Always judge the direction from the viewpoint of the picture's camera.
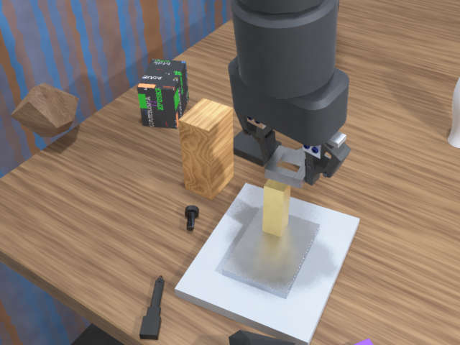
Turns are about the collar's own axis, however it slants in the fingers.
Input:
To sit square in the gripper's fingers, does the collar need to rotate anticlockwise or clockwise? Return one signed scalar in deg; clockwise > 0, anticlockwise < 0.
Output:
15.4

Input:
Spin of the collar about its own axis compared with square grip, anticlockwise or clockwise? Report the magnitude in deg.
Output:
15.4° anticlockwise
